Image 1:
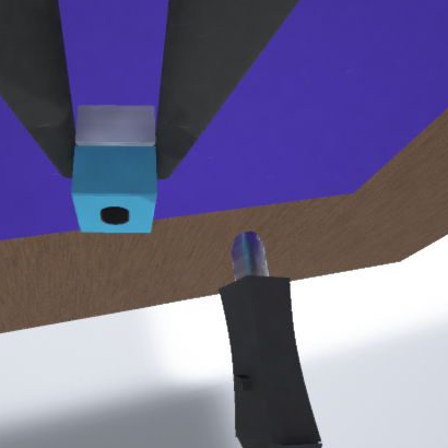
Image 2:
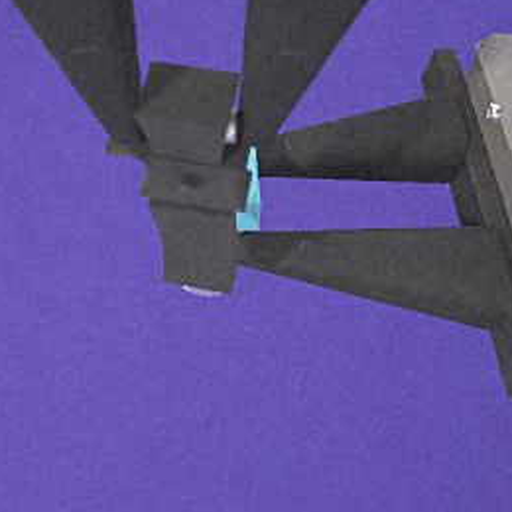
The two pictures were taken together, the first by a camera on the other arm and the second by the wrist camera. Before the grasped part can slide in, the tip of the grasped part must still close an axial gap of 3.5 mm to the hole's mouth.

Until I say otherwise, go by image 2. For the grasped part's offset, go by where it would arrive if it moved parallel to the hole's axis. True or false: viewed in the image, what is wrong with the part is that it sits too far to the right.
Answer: False
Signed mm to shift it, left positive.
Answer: -2 mm
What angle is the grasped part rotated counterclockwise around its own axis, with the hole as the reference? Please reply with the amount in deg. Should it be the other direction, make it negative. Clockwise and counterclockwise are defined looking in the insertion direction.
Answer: -14
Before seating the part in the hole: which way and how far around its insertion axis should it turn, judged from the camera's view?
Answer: counterclockwise 14°
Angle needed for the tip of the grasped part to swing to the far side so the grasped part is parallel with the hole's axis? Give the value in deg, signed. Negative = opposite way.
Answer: -1
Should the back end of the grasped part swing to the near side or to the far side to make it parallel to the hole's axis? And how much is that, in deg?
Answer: Far side, 1 degree
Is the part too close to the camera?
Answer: Yes.
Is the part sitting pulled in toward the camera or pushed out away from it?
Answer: Pulled in toward the camera, 30 mm.
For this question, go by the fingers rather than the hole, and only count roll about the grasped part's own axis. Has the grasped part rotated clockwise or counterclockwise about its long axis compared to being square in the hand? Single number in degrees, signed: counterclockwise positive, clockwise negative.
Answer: -11
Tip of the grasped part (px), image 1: [245, 235]
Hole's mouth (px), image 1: [114, 216]
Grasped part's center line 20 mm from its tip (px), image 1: [259, 327]
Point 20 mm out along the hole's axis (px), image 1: [112, 305]
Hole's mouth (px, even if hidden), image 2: [209, 172]
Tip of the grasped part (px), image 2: [204, 288]
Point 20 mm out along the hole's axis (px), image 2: [208, 117]
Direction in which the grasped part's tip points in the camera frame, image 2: [0.04, 0.55, 0.84]
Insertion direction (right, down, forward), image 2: [0.02, 0.57, 0.82]
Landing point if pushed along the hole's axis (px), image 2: [204, 295]
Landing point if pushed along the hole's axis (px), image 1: [243, 221]
